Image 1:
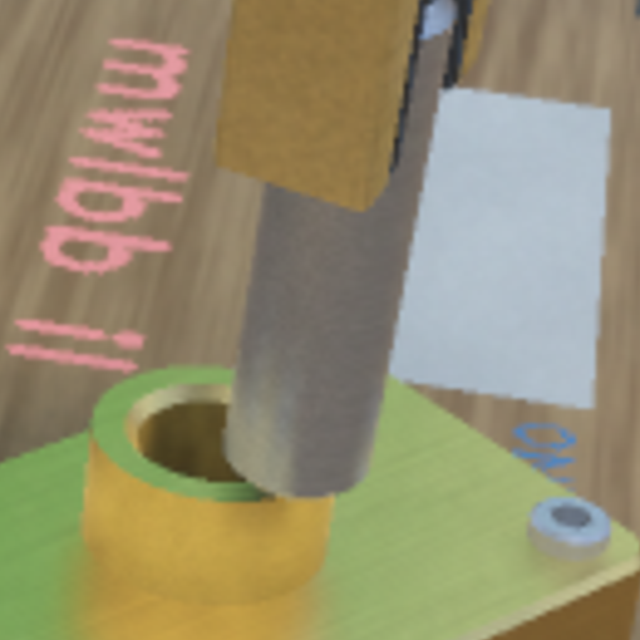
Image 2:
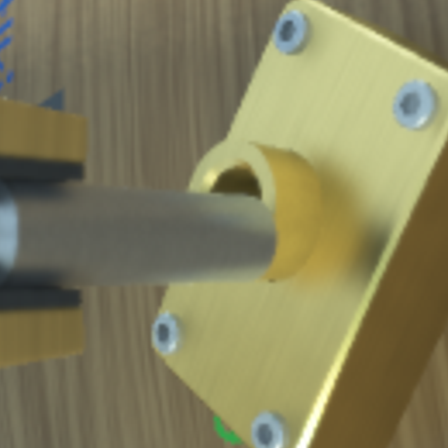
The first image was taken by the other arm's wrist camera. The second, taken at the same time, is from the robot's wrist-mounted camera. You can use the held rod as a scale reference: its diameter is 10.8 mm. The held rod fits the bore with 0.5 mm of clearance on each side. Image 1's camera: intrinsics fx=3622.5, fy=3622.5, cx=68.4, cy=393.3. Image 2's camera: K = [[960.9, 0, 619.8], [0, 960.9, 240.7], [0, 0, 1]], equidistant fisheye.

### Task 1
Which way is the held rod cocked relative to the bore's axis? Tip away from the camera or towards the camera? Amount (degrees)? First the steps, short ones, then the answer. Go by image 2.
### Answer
If it were straight, the held rod would be seen about 47° from end-on
It's seen about 44° from end-on
Its back end leans 47 - 44 = 3° towards the camera, so its tip points away from the camera
So: Away, 3°

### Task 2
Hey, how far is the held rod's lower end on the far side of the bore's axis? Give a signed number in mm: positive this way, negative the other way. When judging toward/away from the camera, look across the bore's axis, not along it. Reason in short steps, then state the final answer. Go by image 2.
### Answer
Image 2: tip at [253, 238], bore at [227, 208]
Image 1: tip at [294, 465], bore at [216, 432]
Let g be the gap along the axis, d the offset away from image 2's camera, and s the offset downward in image 2
s ≈ 3.5 mm
In image 2 it looks -3.8 mm out along the axis: 0.75 g + 0.66 d - 0.01 s = -3.8
In image 1 it looks 5.9 mm across the axis (right is positive): -0.93 d - 0.38 s = 5.9
Solving: g = 1.8 mm, d = -7.8 mm
So: -7.8

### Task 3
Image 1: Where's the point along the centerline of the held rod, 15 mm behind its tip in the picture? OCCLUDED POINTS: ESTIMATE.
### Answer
[323, 296]

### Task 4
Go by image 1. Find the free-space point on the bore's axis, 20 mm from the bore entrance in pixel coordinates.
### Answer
[245, 197]

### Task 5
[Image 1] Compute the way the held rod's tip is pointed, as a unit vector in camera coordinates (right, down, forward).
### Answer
[-0.10, 0.80, 0.59]

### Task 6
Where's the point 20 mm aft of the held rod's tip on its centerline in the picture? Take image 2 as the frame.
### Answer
[132, 236]

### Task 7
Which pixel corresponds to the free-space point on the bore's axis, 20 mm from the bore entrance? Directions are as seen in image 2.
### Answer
[107, 191]

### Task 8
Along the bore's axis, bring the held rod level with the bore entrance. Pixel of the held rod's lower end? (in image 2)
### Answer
[263, 240]

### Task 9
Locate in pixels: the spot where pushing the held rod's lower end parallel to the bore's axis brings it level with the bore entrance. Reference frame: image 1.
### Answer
[291, 486]

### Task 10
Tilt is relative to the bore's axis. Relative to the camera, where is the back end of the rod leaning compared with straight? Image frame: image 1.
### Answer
Toward the camera

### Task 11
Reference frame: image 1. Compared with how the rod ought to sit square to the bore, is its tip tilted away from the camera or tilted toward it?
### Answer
Away from the camera

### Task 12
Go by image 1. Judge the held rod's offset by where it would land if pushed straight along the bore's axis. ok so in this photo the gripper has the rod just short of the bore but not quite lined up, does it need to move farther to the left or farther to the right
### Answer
farther to the left

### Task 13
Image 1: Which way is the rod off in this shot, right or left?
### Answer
It's off to the right.
